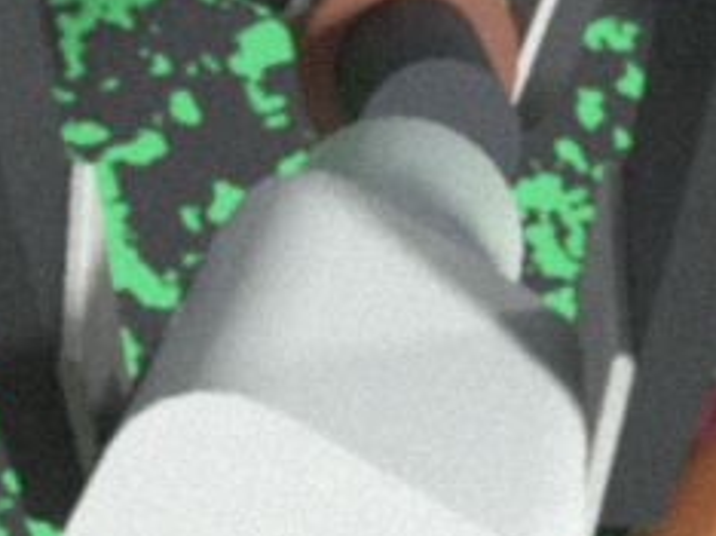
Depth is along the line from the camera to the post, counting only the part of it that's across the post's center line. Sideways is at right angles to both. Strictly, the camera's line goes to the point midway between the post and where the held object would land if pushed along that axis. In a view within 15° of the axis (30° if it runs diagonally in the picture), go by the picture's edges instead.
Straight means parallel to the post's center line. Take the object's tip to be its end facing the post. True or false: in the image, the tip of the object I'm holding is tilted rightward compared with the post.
True
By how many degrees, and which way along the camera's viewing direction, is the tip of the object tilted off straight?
5° away from the camera
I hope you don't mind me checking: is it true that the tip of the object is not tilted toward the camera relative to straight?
Yes
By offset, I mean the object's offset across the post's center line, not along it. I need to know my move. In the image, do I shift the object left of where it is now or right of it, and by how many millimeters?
Right of it, 6.3 mm
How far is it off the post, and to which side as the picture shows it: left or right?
6.3 mm to the left
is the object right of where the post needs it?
no
